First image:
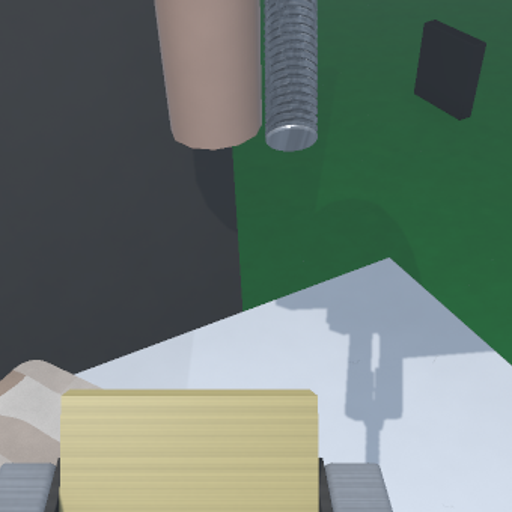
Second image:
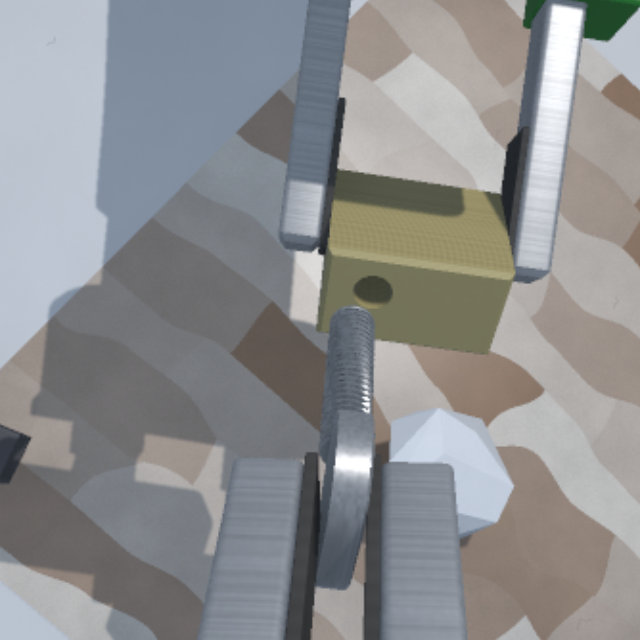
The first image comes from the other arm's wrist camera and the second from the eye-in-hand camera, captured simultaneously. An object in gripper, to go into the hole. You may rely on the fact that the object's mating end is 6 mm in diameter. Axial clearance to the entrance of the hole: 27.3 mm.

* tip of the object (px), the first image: [291, 140]
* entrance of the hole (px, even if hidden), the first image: [244, 392]
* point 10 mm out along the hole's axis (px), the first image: [244, 317]
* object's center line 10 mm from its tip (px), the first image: [290, 53]
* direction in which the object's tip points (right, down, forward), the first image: [0.00, 1.00, -0.04]
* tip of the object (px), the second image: [352, 322]
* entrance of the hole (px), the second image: [372, 292]
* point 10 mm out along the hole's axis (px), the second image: [371, 329]
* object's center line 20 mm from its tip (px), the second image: [346, 431]
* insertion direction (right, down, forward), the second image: [0.04, -0.69, 0.72]
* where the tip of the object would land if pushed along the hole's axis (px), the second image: [358, 214]
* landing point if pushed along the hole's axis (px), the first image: [292, 383]

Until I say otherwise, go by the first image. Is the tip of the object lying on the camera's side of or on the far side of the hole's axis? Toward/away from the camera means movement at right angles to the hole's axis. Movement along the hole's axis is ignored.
camera's side

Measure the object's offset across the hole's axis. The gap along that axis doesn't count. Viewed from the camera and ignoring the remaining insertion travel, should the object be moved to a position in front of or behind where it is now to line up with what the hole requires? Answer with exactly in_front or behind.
behind

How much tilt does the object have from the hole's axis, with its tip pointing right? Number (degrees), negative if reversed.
0

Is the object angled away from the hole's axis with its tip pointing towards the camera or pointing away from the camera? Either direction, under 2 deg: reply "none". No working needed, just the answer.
none
